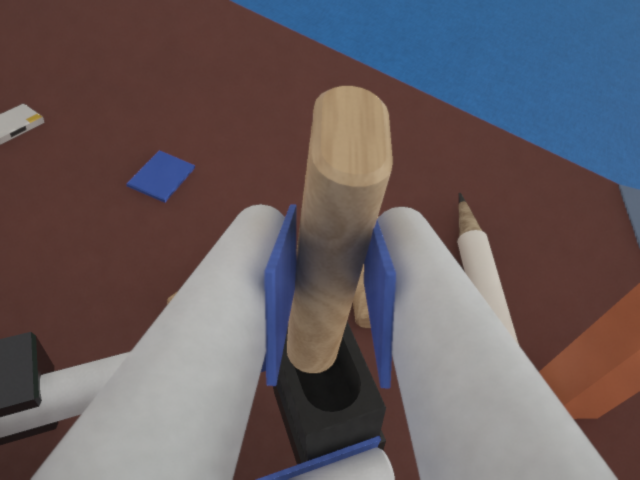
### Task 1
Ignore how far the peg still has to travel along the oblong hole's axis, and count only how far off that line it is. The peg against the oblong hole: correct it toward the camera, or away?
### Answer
toward the camera
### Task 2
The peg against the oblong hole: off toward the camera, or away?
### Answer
away
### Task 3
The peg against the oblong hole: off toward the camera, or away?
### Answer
away
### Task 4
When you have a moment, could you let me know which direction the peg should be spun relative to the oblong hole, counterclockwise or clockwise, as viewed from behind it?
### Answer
Counterclockwise
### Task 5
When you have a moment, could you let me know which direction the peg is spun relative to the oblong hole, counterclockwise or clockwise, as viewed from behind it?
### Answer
Clockwise
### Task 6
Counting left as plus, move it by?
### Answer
-2.9 mm
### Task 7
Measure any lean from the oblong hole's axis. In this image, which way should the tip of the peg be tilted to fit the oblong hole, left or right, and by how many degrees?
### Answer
Right, 6 degrees
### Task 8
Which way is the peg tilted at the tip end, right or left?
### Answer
Left
